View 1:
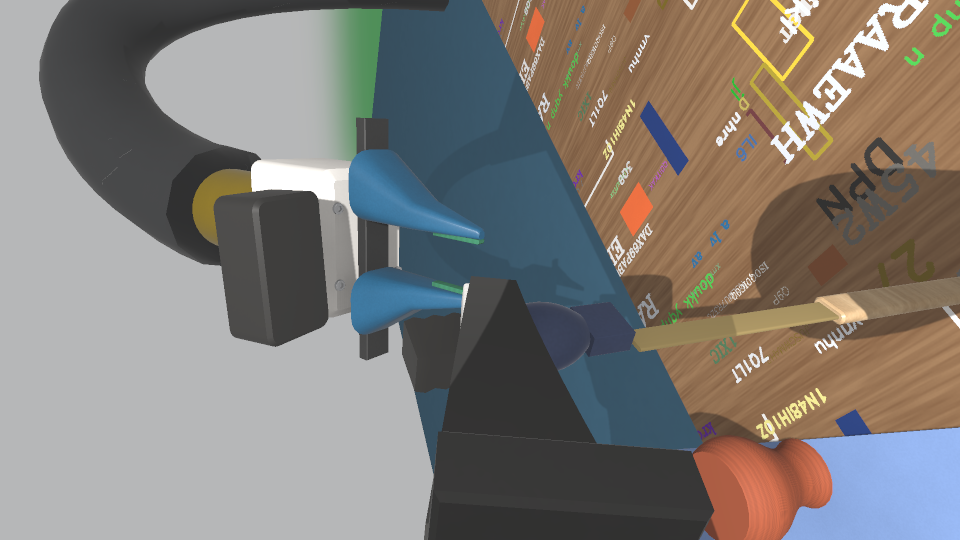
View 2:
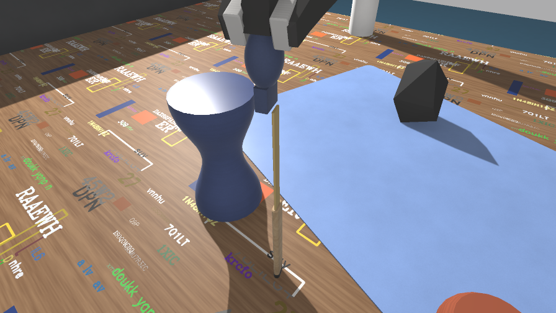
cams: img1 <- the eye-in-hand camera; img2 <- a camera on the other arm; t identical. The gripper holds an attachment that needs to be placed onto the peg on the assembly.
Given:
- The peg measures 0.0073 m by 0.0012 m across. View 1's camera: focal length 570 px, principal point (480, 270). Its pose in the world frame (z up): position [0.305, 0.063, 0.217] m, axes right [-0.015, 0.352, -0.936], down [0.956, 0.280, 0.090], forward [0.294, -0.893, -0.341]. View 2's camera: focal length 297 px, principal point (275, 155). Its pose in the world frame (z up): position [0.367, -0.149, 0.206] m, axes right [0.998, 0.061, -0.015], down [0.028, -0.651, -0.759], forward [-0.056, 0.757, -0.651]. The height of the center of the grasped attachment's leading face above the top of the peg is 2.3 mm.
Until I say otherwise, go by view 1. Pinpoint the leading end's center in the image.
(620, 325)
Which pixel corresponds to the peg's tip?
(632, 341)
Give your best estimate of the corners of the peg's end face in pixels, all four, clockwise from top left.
(624, 330), (641, 348), (639, 352), (623, 333)
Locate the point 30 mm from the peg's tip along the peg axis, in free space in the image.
(516, 359)
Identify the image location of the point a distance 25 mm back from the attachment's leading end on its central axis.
(524, 339)
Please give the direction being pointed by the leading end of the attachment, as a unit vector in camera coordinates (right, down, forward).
[0.94, -0.09, 0.34]
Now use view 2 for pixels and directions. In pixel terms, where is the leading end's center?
(266, 106)
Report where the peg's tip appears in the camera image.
(275, 108)
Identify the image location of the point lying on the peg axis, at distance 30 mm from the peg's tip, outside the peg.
(274, 37)
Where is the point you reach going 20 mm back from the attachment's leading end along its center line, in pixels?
(264, 60)
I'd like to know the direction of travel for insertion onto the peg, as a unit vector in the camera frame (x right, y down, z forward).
[0.02, 0.76, 0.65]
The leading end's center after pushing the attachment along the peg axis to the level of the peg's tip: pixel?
(266, 111)
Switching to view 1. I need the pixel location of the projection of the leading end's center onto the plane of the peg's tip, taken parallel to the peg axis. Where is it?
(628, 324)
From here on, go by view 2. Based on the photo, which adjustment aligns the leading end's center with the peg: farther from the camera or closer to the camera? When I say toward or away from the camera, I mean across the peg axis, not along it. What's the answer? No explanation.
farther
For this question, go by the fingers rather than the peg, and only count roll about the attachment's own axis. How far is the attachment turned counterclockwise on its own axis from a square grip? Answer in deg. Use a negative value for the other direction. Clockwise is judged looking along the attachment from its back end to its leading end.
-2
